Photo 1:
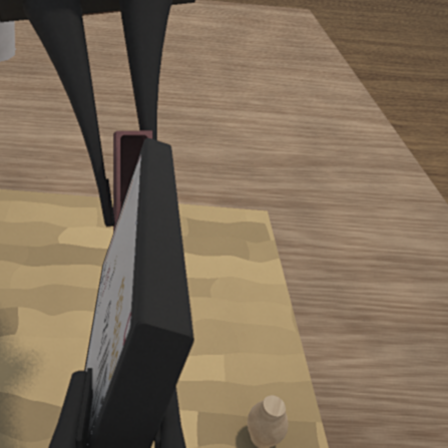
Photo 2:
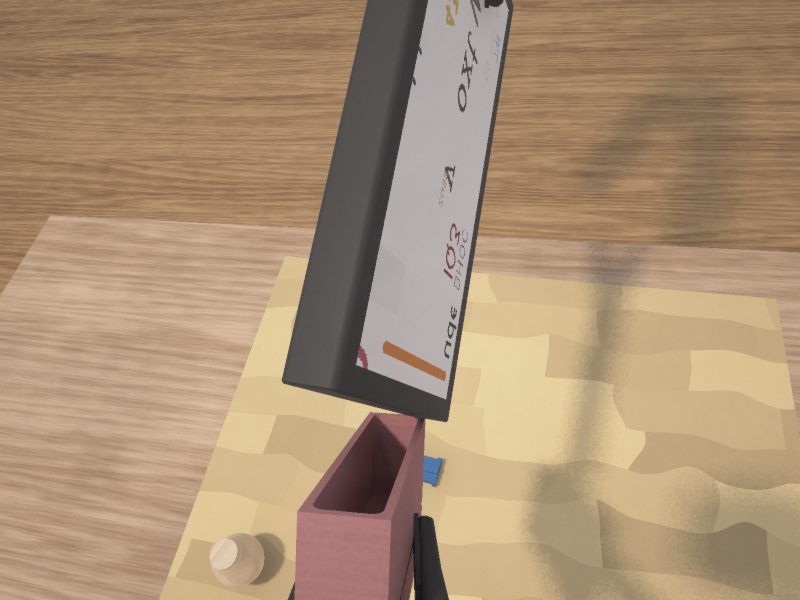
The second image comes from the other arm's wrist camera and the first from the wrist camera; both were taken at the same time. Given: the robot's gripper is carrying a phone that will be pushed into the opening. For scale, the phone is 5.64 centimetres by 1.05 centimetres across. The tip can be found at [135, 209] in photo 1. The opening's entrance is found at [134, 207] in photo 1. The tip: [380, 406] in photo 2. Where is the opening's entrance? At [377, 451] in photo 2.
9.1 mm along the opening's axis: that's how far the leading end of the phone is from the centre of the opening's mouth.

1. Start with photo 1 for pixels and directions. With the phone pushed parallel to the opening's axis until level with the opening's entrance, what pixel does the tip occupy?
[134, 206]
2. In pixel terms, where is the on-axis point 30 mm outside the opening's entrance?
[141, 215]
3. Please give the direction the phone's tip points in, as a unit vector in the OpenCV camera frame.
[0.01, -0.28, 0.96]
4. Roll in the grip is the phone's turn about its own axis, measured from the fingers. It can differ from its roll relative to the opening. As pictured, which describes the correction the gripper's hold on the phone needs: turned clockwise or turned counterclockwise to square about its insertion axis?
It needs to be turned counterclockwise.
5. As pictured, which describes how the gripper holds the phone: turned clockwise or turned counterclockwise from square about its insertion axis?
It's held turned clockwise from square.
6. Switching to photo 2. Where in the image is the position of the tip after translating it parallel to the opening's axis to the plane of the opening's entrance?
[378, 451]
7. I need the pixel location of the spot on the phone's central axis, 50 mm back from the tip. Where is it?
[423, 176]
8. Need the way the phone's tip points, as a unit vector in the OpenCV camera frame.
[-0.18, 0.96, -0.22]
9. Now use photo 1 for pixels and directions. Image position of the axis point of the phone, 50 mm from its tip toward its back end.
[131, 274]
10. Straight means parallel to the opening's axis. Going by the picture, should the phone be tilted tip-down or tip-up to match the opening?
tip-down
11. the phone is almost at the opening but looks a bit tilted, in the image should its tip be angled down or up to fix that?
its tip should be angled down.
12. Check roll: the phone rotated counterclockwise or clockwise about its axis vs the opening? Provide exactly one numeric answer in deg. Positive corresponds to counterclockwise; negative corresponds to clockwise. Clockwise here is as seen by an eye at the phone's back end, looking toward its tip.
-17
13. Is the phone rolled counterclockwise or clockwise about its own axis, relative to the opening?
Clockwise
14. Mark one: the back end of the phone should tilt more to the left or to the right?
right
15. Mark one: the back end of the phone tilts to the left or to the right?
left
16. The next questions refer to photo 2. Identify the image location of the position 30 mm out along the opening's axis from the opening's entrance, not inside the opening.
[383, 301]
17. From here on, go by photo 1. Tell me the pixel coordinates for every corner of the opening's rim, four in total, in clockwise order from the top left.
[120, 134], [148, 134], [148, 279], [120, 280]
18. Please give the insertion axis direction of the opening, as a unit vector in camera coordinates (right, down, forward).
[-0.09, 0.01, 1.00]
